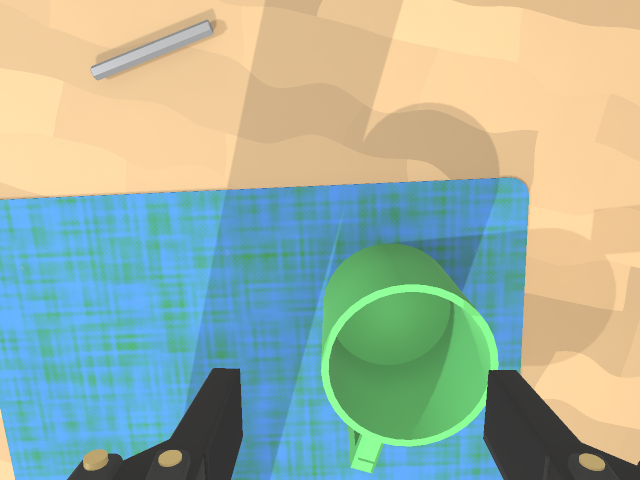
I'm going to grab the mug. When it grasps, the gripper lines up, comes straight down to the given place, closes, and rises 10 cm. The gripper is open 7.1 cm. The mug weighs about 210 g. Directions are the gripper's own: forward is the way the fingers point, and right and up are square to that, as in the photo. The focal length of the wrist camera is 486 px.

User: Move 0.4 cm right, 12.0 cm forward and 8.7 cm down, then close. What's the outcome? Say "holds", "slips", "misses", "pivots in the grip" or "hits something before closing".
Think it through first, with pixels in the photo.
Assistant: Open fingertips: [291, 425] and [415, 426]
Their height above the table: 3.8 cm
Way in: clear.
The fingers overlap it by 3.0 cm from their tips.
Width at the pads: 1.8 cm
Once gripped, the pads press on it head-on.
Weight: about 210 g
Center of mass: [392, 337], 5.6 cm horizontally from the middle of where it's gripped
The pads can hold that.
Answer: holds
